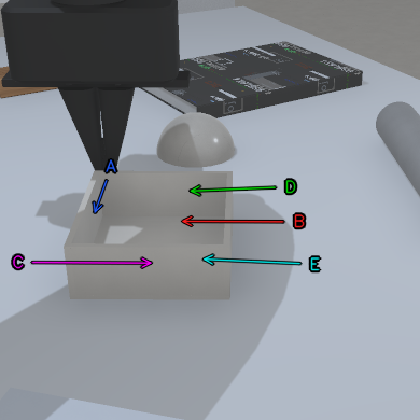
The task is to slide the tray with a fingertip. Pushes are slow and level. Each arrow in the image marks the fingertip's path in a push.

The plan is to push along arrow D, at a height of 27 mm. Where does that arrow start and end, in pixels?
From (275, 187) to (191, 190)

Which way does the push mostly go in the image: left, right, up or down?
left

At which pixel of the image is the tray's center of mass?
(157, 237)

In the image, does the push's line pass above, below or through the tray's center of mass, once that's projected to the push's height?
Above it

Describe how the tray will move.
It slides, and turns counterclockwise by about 20° (seen from above).
